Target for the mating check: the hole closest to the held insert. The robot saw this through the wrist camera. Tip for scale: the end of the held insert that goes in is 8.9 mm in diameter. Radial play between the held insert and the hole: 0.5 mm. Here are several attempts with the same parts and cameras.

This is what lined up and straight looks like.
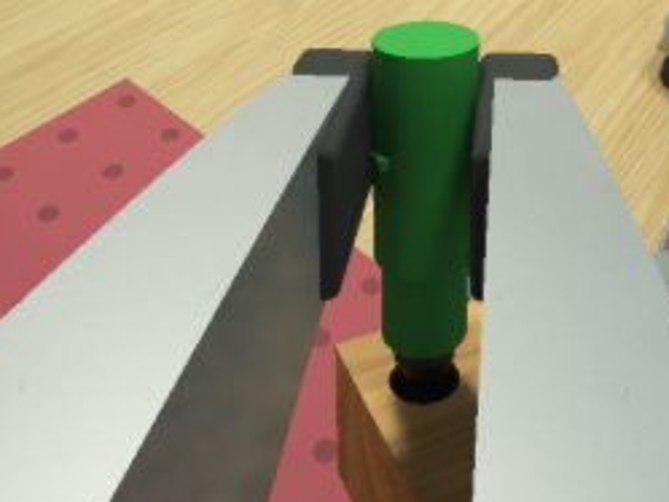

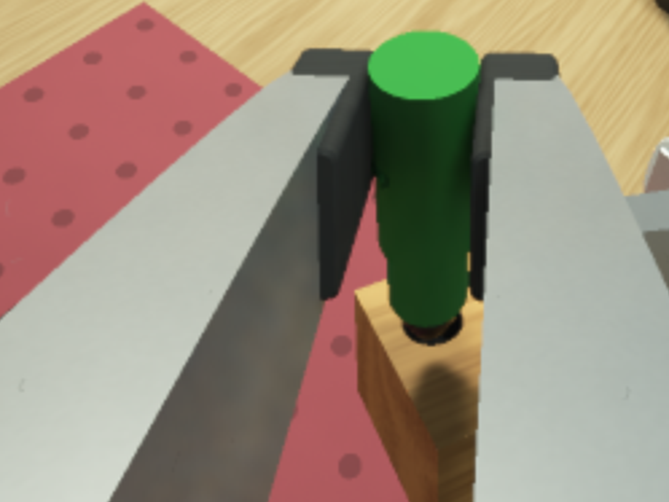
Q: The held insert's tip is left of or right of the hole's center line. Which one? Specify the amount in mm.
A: Left, 1 mm

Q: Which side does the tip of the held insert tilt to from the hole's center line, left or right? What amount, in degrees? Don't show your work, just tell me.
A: Right, 0.5°

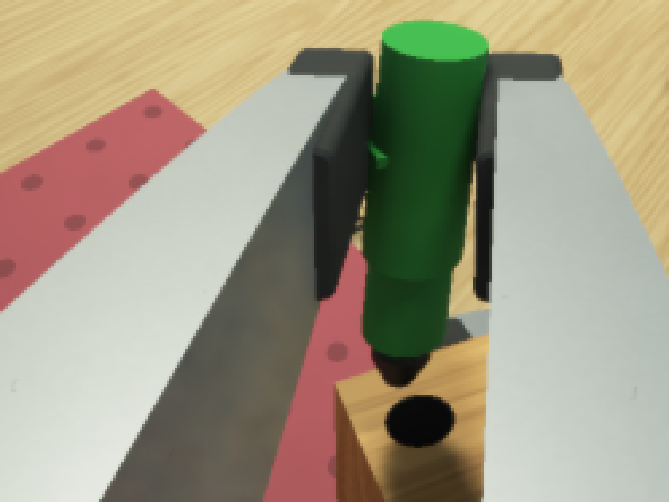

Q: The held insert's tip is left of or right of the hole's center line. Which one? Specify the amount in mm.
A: Left, 3 mm

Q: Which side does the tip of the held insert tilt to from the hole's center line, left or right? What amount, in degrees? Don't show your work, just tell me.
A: Left, 5.6°

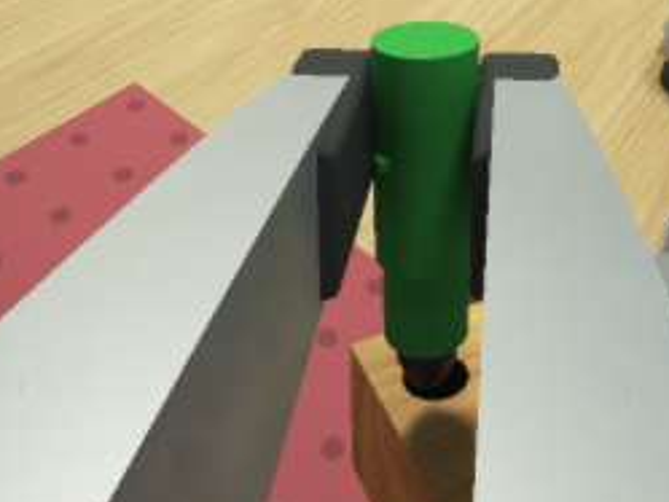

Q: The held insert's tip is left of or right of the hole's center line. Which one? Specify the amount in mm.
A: Left, 1 mm

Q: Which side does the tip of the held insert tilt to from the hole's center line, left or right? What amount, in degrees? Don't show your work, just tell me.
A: Right, 0.5°

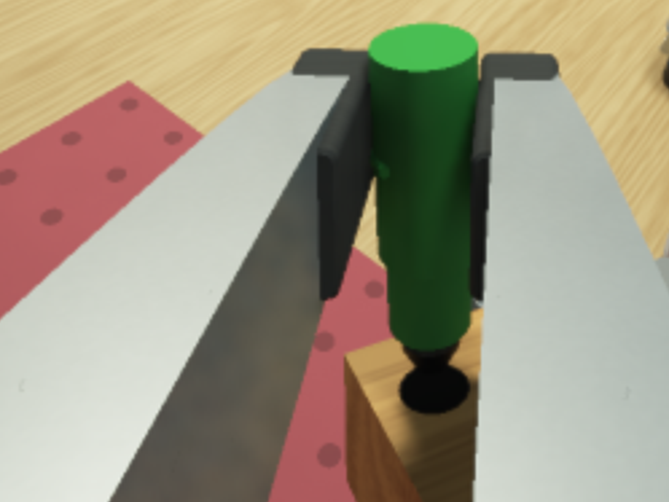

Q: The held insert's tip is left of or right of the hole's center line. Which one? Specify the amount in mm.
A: 0 mm

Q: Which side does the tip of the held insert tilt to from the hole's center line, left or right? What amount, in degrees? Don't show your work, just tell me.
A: Right, 1.4°

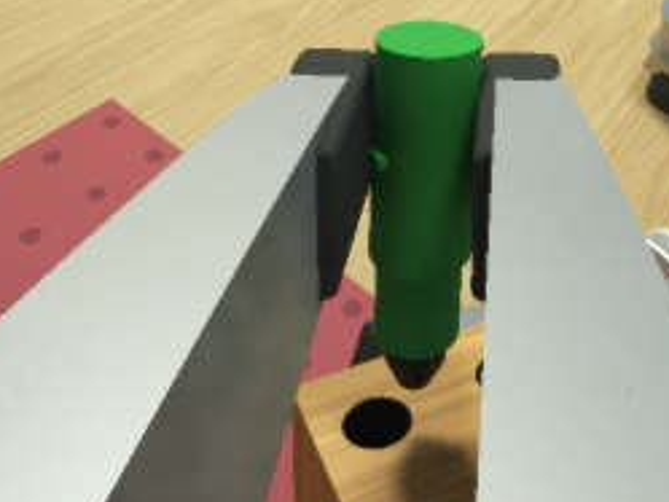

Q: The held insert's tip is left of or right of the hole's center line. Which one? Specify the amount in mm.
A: Right, 5 mm

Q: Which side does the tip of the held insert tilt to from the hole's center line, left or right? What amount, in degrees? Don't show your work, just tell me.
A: Left, 2.1°

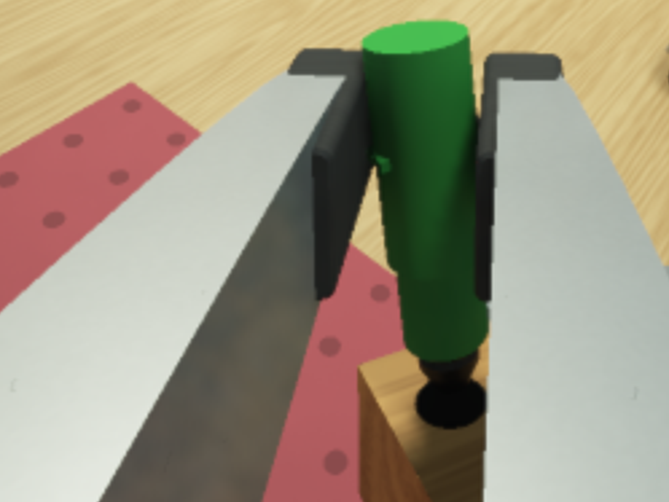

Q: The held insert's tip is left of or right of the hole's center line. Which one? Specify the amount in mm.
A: 0 mm

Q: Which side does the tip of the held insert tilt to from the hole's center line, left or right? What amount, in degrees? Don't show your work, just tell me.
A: Right, 5.9°

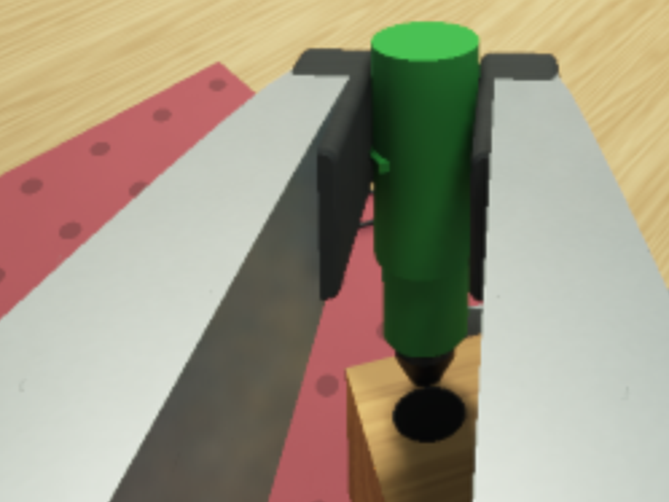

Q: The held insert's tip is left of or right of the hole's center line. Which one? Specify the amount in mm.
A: Left, 1 mm

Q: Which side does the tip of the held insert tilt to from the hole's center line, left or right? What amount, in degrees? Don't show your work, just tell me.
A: 0.0°
